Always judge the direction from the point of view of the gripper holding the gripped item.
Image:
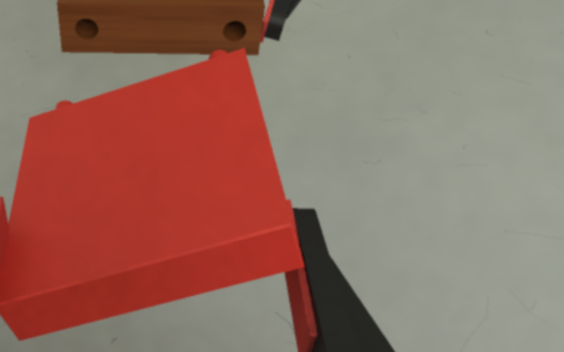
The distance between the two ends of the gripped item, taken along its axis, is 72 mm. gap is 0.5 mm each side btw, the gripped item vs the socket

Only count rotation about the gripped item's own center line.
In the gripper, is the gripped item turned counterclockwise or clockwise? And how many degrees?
Counterclockwise, 20°

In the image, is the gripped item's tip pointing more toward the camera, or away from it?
Away

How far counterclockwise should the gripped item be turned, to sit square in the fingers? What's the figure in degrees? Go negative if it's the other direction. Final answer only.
-20
